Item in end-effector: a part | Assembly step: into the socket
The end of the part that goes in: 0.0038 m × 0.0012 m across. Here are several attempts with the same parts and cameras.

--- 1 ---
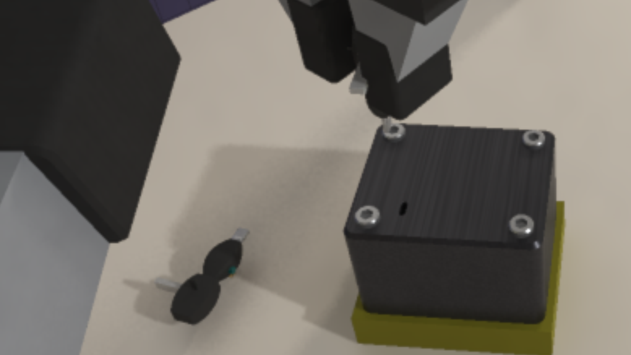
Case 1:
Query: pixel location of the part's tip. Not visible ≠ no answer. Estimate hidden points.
(387, 127)
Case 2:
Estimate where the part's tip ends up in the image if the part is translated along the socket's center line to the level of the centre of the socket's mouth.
(403, 208)
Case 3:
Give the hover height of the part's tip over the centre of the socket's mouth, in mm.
27.6 mm

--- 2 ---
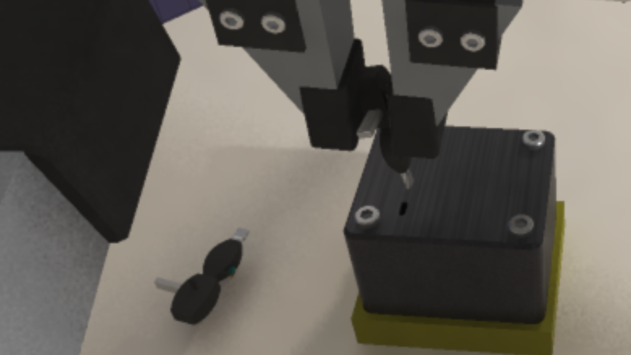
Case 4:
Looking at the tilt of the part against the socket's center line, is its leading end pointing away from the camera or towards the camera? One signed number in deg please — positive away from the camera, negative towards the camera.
-15
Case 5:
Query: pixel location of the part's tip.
(409, 184)
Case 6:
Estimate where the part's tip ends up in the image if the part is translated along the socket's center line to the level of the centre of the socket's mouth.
(414, 209)
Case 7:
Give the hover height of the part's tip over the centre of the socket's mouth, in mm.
9.0 mm

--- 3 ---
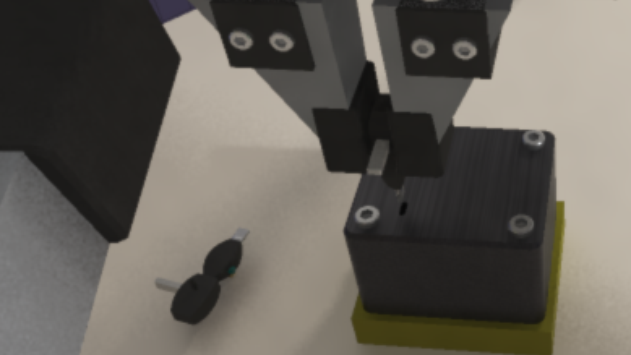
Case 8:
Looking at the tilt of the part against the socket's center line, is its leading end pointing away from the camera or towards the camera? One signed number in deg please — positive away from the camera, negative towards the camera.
0
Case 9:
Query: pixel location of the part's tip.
(400, 196)
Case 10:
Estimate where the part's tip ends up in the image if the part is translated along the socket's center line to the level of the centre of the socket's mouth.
(403, 208)
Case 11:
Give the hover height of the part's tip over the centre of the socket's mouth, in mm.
4.3 mm

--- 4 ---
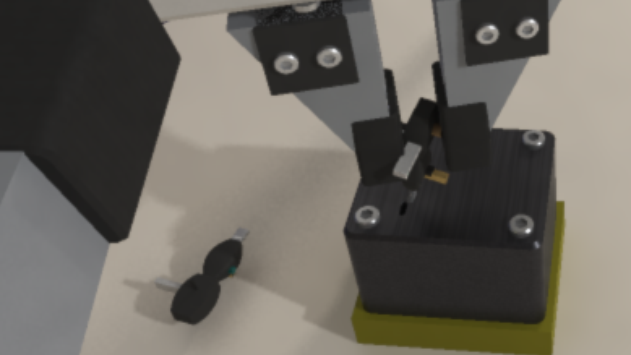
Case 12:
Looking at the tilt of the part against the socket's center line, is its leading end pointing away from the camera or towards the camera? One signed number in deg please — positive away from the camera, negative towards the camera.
4
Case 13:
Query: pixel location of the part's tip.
(412, 197)
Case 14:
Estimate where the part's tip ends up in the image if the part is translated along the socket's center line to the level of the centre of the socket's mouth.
(413, 205)
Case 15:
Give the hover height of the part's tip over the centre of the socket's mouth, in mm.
3.1 mm

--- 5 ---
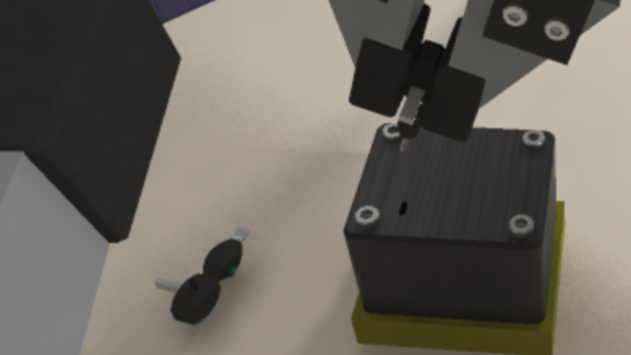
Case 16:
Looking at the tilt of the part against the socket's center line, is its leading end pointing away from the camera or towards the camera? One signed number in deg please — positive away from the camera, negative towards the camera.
7
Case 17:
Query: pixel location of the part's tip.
(404, 146)
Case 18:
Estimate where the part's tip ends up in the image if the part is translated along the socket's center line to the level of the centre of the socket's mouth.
(414, 204)
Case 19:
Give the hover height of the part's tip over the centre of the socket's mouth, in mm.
20.3 mm

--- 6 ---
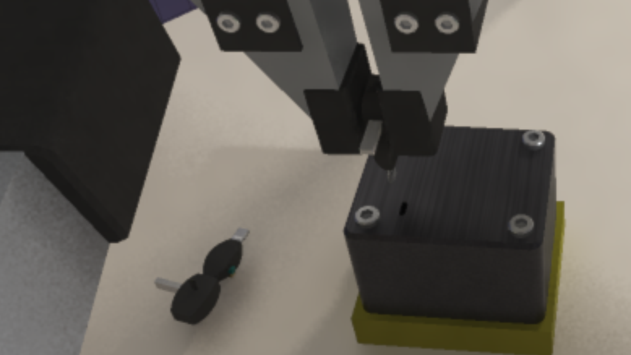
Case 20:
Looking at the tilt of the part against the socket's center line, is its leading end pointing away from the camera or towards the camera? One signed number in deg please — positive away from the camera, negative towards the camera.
1
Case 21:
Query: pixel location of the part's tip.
(392, 177)
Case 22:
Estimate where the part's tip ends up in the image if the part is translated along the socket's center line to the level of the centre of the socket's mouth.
(395, 194)
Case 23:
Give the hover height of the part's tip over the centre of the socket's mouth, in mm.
5.9 mm

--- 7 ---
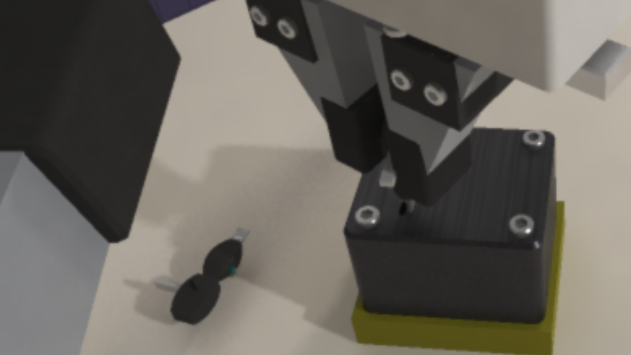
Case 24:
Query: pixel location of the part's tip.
(411, 207)
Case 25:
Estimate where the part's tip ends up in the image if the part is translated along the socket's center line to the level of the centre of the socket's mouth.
(411, 208)
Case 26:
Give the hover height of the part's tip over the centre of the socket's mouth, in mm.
0.6 mm

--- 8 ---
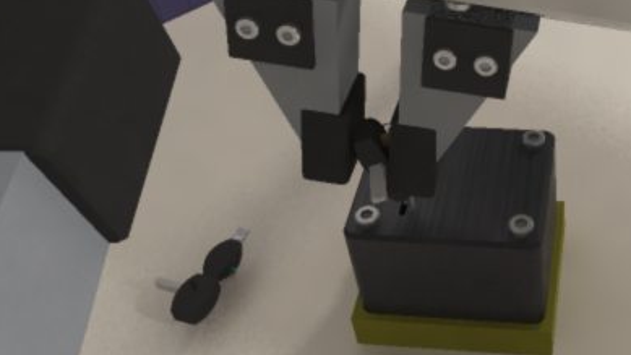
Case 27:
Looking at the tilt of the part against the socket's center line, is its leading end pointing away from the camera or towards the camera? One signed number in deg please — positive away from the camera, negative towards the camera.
5
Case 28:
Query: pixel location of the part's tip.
(411, 204)
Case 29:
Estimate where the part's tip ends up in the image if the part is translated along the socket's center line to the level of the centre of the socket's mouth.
(412, 210)
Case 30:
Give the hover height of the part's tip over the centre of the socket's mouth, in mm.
2.1 mm
